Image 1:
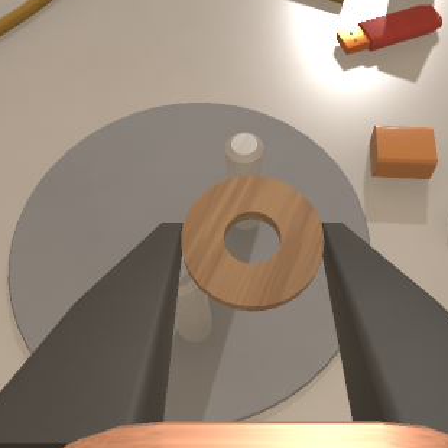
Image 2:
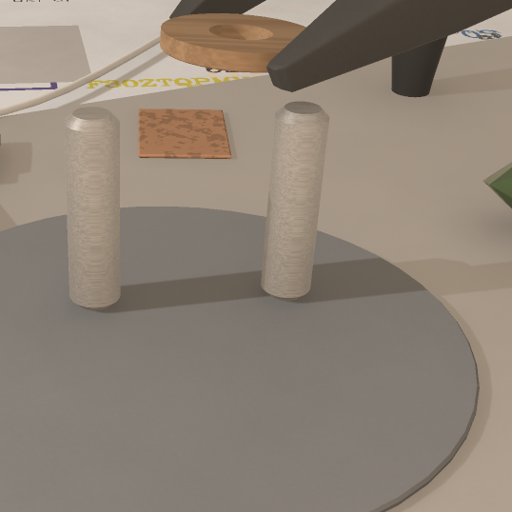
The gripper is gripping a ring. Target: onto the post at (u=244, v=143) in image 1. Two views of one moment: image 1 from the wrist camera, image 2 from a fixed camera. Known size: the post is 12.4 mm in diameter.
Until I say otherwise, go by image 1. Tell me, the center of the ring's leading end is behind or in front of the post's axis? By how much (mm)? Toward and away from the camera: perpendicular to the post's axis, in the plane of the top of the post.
39.9 mm in front
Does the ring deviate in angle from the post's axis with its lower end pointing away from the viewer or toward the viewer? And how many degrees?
3.2° away
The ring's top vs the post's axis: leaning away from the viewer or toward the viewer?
toward
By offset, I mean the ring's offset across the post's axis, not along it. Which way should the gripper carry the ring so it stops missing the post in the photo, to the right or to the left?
It should carry it to the left.
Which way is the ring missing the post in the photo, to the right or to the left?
It's missing it to the right.
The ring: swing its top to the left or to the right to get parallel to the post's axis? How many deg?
1.6° left
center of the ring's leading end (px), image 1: (252, 244)
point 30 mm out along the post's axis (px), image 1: (242, 74)
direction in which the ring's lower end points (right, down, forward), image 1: [0.00, 0.43, 0.90]
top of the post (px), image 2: (91, 113)
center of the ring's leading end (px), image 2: (239, 50)
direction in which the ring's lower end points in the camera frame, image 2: [-0.06, 0.86, 0.50]
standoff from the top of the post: 8.0 mm
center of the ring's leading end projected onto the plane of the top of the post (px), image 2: (237, 83)
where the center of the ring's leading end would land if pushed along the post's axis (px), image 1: (252, 256)
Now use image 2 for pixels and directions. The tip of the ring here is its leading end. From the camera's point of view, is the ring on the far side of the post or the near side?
The far side
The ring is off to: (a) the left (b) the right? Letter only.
b
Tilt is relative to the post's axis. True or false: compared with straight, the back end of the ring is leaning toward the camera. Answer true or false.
false
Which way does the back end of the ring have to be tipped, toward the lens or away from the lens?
Toward the lens
